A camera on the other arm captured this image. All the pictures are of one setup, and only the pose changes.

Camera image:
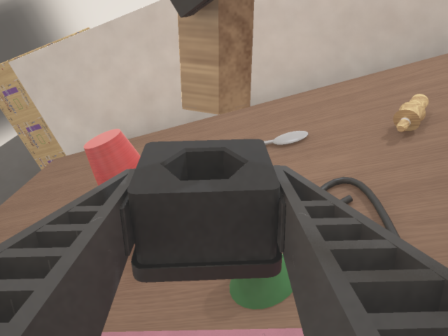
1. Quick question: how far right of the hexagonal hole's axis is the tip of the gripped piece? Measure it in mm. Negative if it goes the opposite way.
+3.0

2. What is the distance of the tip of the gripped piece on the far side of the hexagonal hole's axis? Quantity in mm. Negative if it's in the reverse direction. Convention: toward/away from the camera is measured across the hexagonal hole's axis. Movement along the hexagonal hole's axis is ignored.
+0.5
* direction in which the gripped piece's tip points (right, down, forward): [-0.01, 0.88, 0.47]

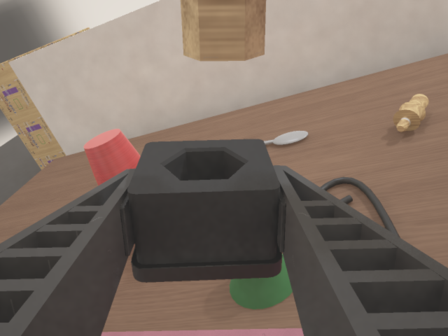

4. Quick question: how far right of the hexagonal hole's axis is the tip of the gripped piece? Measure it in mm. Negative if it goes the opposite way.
+5.4

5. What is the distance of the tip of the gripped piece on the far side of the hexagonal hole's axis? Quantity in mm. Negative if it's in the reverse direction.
-1.3
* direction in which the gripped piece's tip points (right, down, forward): [0.01, 0.90, 0.43]

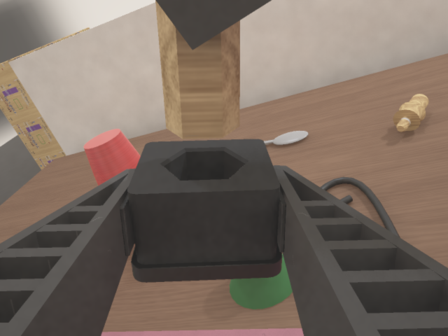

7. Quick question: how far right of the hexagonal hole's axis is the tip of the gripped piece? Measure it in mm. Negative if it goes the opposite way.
0.0

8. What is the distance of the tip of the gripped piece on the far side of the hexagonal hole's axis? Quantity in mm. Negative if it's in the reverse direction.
0.0
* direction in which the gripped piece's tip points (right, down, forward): [0.01, 0.90, 0.43]
